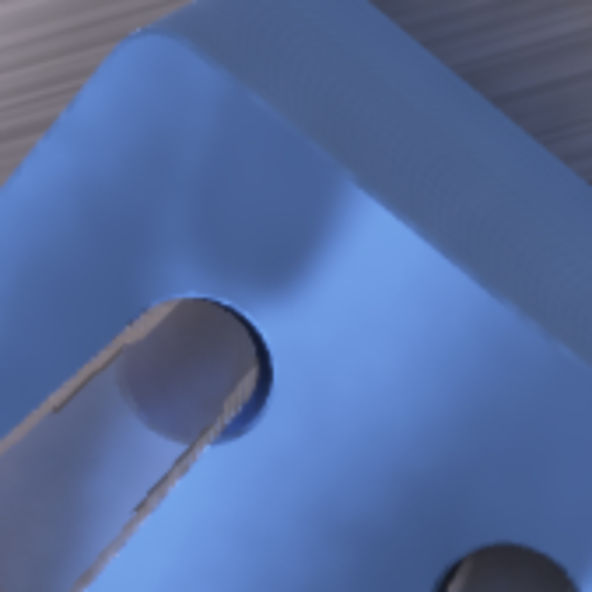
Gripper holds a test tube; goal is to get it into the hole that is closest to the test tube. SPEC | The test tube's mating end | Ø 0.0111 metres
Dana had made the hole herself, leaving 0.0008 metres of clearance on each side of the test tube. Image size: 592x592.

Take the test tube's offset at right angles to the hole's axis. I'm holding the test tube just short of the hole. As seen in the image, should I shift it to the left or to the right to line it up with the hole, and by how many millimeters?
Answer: To the left, 2 mm

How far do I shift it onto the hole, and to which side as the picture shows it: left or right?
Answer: 2 mm to the left

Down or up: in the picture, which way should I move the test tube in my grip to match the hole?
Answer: down

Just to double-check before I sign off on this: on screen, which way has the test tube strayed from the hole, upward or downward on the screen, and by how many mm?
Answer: Upward, 3 mm

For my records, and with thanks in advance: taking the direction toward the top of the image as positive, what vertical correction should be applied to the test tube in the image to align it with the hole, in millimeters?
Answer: -3 mm
